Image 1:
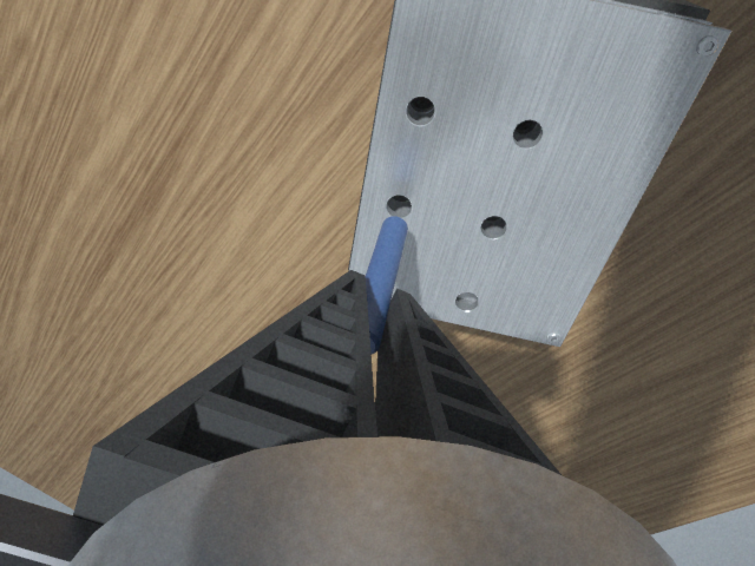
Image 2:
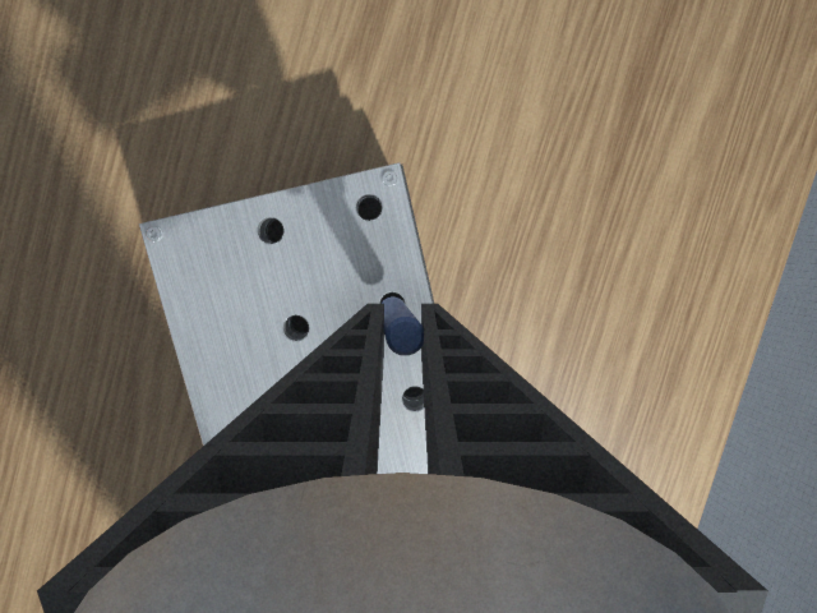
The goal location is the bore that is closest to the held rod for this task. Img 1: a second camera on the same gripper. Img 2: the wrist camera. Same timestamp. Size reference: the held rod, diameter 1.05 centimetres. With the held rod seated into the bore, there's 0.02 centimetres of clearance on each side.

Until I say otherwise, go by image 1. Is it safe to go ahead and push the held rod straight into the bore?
Not yet. Tilt the held rod's tail end 2.2 degrees right, pivoting on its tip. Then push it straight in.

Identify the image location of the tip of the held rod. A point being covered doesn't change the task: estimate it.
(395, 226)

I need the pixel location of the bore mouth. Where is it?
(398, 207)

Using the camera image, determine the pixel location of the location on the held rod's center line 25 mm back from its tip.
(385, 260)

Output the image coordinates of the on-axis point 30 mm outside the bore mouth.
(391, 243)

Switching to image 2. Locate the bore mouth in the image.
(392, 305)

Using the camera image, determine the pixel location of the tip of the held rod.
(392, 310)

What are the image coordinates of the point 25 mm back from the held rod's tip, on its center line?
(396, 317)

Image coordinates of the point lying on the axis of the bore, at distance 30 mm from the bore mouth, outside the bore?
(393, 314)

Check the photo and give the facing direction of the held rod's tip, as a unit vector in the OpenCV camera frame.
[-0.07, -0.09, 0.99]

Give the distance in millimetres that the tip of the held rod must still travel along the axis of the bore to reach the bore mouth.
17 mm

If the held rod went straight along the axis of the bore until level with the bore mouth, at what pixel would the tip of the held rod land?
(392, 305)

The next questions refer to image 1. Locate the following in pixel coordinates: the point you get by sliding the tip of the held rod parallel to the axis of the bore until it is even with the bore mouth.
(399, 207)
